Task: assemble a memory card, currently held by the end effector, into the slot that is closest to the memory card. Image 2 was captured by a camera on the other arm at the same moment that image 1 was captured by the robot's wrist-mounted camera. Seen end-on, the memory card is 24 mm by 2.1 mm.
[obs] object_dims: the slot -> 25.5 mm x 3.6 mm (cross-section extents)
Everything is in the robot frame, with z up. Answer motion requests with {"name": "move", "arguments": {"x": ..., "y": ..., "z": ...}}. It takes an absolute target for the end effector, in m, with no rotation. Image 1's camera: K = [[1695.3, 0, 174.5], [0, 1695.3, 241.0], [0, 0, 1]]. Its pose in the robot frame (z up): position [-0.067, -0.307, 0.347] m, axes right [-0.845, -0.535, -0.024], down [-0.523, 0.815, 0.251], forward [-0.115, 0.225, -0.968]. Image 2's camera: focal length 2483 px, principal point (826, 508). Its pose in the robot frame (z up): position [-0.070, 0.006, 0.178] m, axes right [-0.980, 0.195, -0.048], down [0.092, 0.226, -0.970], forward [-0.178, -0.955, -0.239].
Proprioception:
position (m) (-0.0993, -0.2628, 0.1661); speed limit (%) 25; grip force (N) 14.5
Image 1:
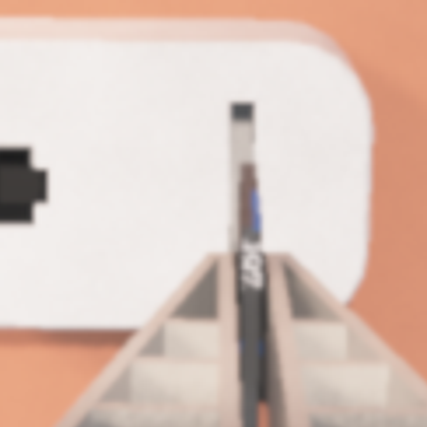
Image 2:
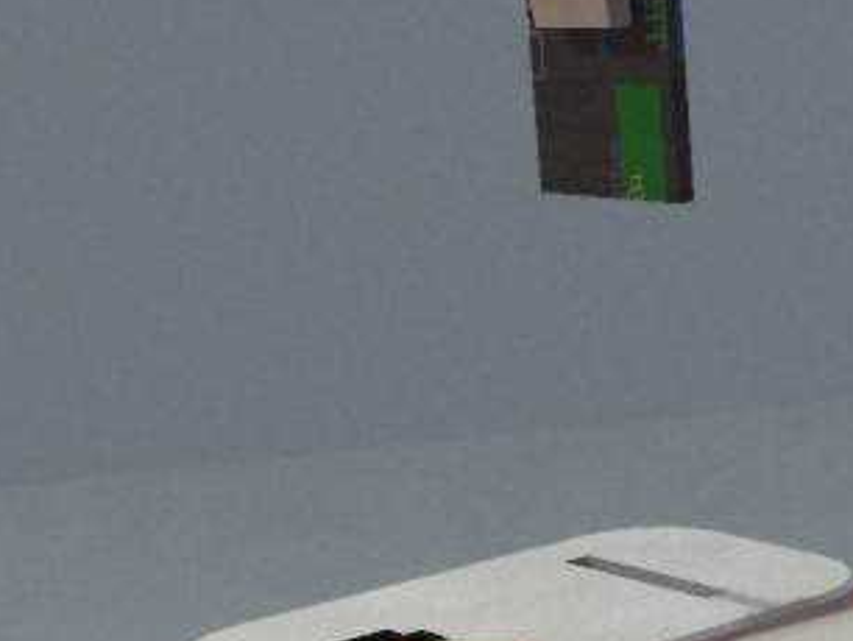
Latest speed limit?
25%
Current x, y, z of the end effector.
(-0.0993, -0.2628, 0.1661)
